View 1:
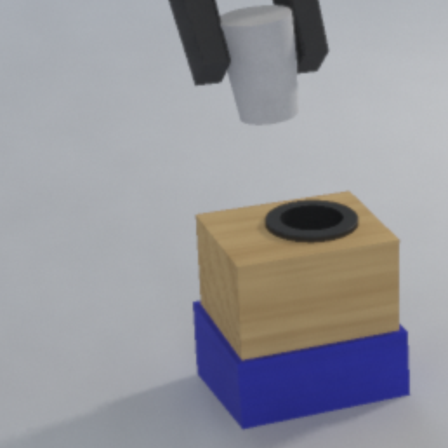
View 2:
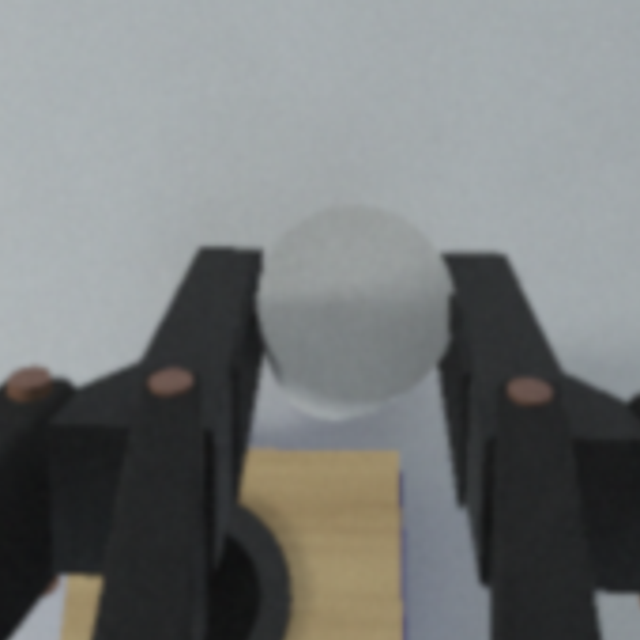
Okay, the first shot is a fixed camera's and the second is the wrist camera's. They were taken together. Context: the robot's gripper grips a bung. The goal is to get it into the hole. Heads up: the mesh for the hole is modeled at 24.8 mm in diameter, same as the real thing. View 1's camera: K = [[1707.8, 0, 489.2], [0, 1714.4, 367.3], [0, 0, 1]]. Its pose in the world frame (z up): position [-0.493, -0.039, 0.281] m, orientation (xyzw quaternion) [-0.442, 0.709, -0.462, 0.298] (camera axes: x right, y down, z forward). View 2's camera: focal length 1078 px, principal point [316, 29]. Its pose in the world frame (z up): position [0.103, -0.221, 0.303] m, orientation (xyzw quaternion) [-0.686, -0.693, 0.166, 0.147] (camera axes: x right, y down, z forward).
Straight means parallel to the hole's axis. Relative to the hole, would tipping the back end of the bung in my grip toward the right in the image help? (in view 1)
Yes

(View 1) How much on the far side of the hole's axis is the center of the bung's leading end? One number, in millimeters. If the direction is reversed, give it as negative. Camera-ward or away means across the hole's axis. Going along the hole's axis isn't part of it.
-39

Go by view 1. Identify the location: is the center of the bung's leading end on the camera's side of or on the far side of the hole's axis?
camera's side

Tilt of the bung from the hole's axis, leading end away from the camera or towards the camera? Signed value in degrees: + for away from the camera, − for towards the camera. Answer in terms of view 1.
-2
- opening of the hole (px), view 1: [311, 217]
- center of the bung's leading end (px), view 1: [269, 115]
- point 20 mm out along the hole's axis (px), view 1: [310, 169]
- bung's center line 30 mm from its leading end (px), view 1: [256, 32]
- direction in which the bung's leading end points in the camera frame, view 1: [0.09, 0.89, 0.45]
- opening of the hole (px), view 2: [196, 597]
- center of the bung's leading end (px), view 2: [334, 351]
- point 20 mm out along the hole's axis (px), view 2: [182, 589]
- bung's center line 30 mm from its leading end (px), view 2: [352, 310]
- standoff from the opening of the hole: 56 mm
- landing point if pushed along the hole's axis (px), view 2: [336, 424]
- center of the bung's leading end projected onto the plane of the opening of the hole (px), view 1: [274, 260]

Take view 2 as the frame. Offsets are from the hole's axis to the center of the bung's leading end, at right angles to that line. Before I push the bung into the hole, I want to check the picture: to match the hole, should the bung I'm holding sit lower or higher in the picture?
lower

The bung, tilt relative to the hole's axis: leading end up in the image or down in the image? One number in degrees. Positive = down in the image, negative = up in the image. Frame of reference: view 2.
-4

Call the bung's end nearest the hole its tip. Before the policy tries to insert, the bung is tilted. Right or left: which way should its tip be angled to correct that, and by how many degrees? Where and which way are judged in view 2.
Right, 5 degrees

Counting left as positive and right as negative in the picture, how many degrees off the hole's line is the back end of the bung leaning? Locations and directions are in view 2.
-5°
